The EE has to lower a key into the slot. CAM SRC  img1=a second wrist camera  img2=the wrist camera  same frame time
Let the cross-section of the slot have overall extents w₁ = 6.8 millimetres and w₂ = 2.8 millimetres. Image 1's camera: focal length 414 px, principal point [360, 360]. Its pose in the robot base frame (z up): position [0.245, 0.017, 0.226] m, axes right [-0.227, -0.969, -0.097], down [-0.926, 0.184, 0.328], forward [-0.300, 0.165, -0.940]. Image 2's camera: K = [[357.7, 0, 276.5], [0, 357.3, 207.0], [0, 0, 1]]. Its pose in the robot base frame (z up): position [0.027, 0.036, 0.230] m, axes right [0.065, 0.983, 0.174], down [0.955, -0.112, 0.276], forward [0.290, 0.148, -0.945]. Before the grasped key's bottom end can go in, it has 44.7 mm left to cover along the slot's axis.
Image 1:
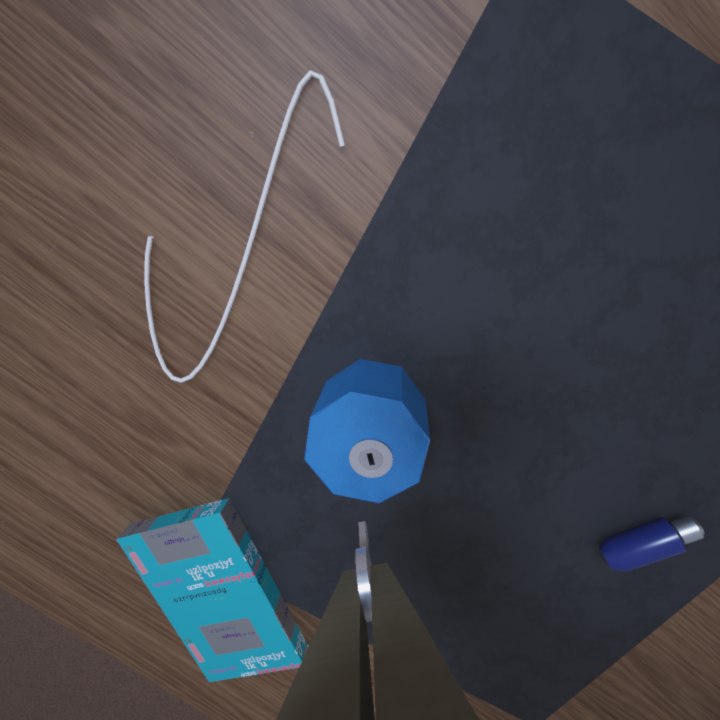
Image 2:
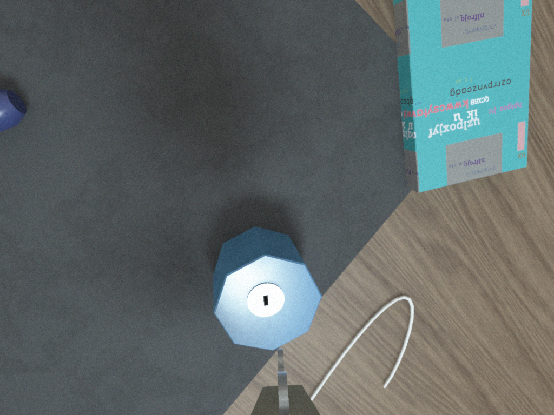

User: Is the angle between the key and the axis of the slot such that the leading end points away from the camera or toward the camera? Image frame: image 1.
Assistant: Away
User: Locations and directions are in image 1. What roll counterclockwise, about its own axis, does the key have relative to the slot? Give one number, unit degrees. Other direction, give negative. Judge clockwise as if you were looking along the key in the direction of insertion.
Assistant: -2
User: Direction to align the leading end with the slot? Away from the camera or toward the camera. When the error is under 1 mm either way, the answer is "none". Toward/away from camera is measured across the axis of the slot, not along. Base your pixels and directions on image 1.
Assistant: none
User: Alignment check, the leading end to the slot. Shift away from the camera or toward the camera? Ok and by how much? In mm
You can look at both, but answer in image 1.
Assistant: Toward, 0.5 mm
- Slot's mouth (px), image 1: [370, 459]
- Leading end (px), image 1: [363, 523]
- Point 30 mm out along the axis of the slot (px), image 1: [365, 498]
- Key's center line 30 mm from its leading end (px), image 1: [367, 586]
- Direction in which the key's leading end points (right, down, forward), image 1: [-0.04, -0.29, 0.96]
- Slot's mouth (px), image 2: [265, 300]
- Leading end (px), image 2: [279, 350]
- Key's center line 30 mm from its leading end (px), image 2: [283, 404]
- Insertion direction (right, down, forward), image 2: [-0.17, -0.28, 0.95]
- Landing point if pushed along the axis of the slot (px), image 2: [265, 299]
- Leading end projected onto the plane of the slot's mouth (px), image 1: [371, 460]
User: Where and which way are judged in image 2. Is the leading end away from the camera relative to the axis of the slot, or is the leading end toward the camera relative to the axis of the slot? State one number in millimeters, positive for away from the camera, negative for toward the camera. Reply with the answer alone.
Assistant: -0.6
